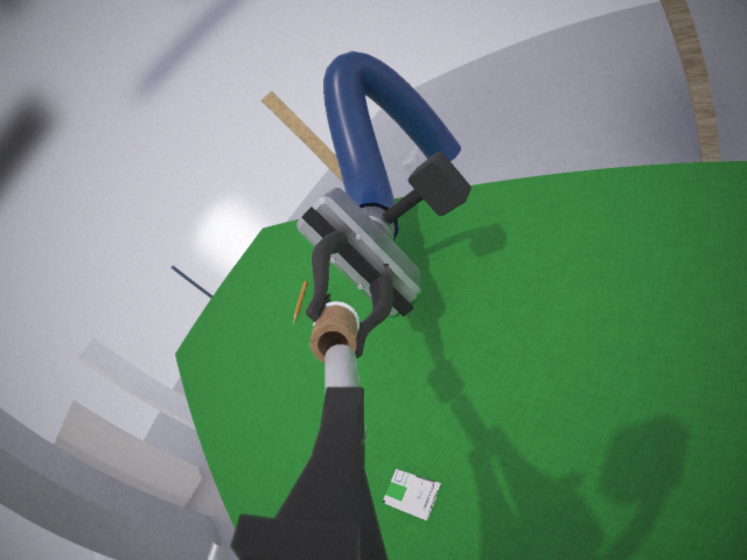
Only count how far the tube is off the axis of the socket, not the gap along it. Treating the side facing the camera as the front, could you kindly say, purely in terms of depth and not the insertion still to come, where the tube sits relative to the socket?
Behind it
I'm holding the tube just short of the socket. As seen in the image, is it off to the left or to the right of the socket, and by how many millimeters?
To the right, 4.6 mm
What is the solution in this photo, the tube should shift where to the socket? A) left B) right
A
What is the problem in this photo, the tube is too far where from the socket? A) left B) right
B
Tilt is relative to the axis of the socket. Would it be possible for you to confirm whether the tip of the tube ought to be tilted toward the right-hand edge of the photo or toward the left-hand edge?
It ought to be tilted toward the right-hand edge.
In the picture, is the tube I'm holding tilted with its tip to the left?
Yes
